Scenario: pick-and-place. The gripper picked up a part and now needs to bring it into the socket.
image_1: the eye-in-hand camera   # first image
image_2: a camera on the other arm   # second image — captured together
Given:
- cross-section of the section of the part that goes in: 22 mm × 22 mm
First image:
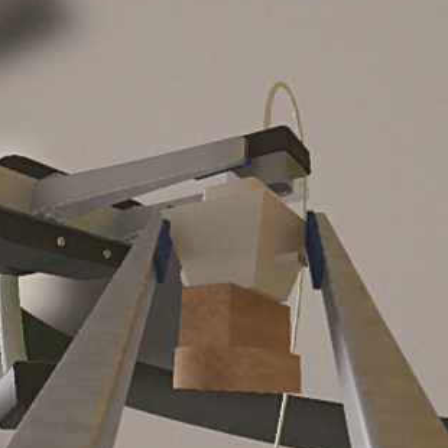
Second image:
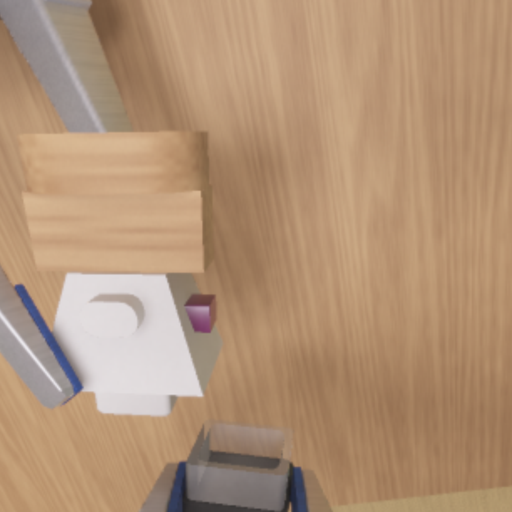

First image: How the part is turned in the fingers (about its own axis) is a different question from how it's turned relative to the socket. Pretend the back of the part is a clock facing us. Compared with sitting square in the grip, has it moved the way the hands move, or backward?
It has moved backward, 30°.
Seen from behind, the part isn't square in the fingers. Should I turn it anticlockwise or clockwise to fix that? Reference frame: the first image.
clockwise
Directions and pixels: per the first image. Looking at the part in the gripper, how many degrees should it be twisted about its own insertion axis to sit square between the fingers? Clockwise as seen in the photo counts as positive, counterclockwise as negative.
30°
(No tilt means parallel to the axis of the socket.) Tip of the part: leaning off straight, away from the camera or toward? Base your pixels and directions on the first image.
Away
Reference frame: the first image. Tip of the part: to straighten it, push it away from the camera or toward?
Toward
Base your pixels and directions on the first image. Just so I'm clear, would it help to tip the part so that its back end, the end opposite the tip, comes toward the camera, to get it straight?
No
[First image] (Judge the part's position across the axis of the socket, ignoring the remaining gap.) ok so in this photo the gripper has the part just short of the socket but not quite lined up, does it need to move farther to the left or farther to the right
farther to the right
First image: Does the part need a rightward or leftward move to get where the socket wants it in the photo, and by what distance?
Rightward, 10.5 mm
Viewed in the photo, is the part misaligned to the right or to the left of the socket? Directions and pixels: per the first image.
Left
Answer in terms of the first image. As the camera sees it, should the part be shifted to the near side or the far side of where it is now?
the far side
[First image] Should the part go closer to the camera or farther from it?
Farther
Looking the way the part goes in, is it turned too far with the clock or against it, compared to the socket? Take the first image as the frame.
Against it
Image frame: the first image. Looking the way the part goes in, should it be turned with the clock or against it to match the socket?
With it
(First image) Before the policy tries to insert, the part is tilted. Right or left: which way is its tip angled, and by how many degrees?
Right, 2 degrees
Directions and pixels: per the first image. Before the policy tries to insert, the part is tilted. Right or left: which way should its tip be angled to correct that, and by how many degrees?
Left, 2 degrees
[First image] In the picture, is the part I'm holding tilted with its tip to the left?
No
